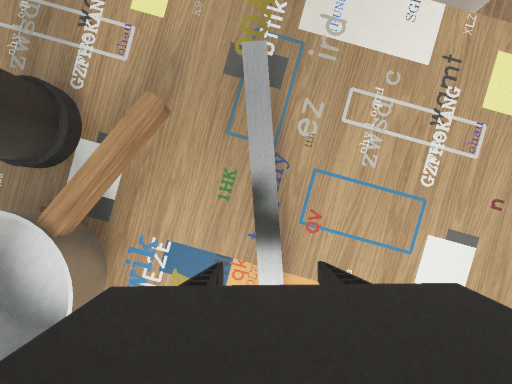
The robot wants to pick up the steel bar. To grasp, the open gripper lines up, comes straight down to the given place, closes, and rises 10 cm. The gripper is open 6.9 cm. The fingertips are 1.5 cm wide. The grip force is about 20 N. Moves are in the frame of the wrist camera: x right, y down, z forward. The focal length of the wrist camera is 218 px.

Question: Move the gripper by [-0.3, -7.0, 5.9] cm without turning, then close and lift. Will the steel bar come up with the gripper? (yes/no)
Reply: yes

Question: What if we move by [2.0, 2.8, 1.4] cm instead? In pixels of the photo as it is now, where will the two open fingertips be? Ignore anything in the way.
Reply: [250, 300] and [337, 299]

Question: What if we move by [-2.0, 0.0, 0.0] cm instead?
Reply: [196, 272] and [290, 271]

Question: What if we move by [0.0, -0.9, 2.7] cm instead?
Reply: [228, 250] and [308, 249]

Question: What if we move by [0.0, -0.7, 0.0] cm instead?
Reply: [223, 263] and [317, 262]
